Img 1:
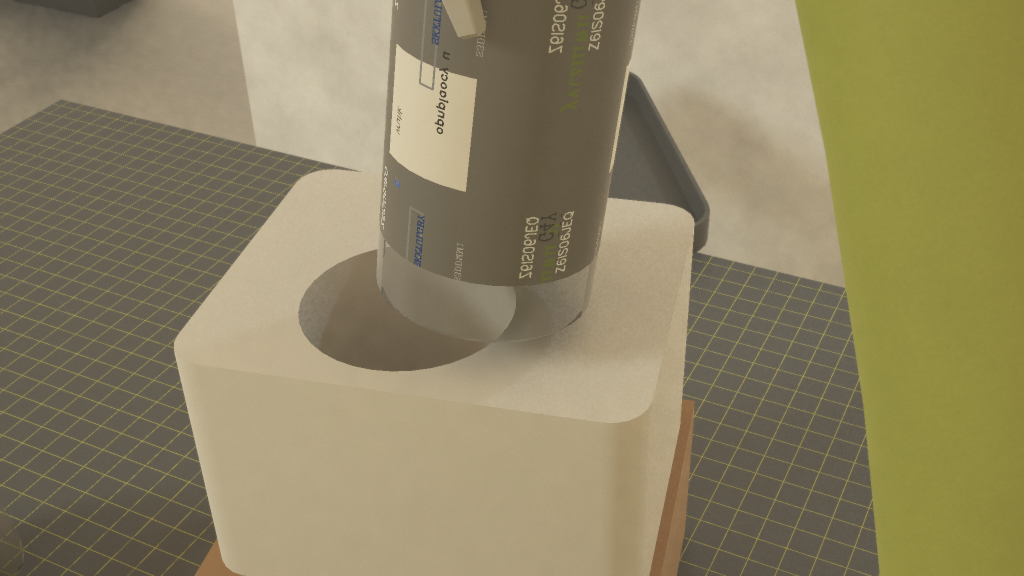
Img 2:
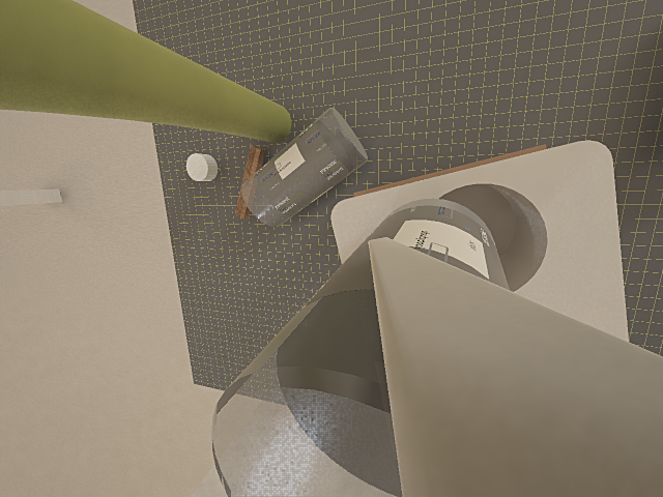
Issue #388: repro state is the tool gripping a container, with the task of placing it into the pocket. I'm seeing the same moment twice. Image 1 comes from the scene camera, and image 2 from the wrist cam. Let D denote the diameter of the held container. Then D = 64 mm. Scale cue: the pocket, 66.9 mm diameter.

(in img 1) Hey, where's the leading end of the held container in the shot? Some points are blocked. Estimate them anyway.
[483, 286]
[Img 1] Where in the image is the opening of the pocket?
[407, 303]
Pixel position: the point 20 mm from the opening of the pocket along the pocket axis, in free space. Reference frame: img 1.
[402, 248]
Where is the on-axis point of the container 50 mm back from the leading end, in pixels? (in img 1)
[501, 132]
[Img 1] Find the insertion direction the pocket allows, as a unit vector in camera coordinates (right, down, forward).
[0.02, 0.82, 0.57]
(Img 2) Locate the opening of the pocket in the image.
[476, 244]
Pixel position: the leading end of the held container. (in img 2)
[429, 255]
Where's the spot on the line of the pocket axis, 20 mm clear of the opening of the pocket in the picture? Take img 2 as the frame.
[482, 253]
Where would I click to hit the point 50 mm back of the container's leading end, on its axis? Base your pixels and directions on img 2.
[418, 298]
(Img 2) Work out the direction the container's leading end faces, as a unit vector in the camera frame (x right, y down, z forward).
[0.39, -0.34, 0.86]
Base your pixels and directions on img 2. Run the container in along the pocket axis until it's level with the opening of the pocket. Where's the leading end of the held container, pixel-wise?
[429, 250]
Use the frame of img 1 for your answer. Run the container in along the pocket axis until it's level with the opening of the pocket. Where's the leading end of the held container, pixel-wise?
[485, 315]
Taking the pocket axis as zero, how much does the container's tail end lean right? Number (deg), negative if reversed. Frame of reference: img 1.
8.0
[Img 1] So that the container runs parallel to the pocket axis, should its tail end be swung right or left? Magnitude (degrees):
Left, 8.0°
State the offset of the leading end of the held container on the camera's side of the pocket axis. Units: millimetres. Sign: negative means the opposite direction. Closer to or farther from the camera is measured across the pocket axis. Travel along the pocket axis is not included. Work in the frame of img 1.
9
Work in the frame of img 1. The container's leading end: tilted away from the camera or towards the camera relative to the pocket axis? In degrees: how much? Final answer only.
Towards, 3.1°
